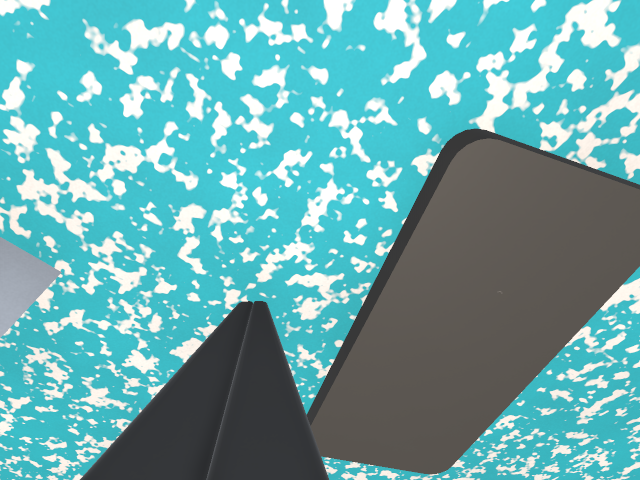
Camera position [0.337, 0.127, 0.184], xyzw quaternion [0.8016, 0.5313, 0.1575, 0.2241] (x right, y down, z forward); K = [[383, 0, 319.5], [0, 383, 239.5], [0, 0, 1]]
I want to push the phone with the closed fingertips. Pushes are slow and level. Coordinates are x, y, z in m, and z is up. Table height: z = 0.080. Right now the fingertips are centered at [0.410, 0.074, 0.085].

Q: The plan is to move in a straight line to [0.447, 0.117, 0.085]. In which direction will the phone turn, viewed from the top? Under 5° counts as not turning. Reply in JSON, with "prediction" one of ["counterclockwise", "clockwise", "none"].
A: {"prediction": "none"}
